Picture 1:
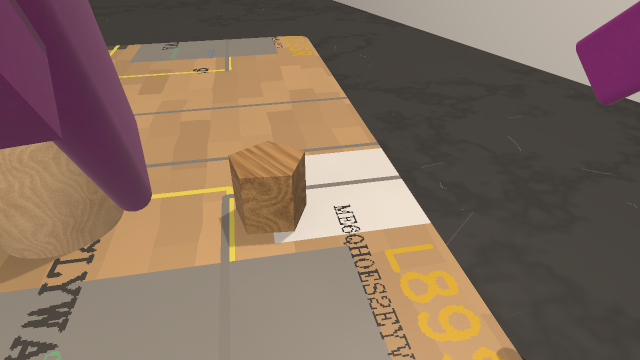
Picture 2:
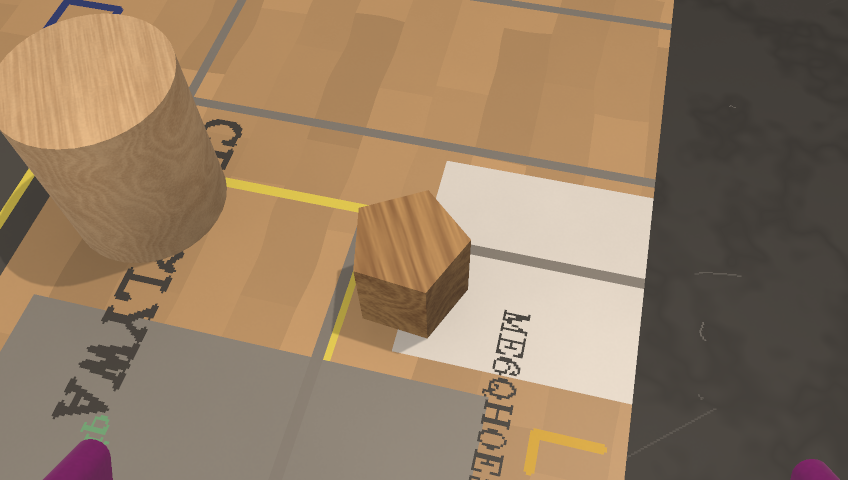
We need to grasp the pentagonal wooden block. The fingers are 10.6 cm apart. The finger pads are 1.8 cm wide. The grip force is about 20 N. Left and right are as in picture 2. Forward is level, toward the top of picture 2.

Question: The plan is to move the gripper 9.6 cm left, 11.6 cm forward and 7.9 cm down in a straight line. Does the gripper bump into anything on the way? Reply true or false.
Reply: true
